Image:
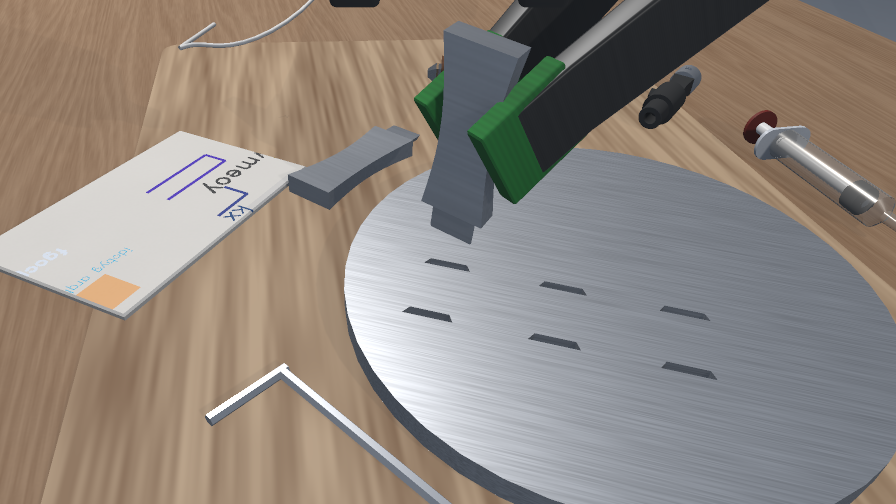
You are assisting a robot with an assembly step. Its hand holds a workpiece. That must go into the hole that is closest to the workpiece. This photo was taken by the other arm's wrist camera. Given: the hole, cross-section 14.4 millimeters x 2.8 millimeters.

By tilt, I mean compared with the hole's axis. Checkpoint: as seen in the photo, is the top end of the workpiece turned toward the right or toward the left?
right
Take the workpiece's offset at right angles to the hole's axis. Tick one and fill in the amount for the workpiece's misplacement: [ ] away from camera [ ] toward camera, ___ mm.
Away from camera, 1.4 mm
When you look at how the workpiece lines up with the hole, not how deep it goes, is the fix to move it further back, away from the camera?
No
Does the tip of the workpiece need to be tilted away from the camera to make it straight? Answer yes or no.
no
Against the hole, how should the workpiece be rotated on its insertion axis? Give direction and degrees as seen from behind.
Anticlockwise 15°
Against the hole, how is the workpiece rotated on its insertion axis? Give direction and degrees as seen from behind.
Clockwise 15°
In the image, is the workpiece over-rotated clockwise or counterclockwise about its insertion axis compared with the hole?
clockwise
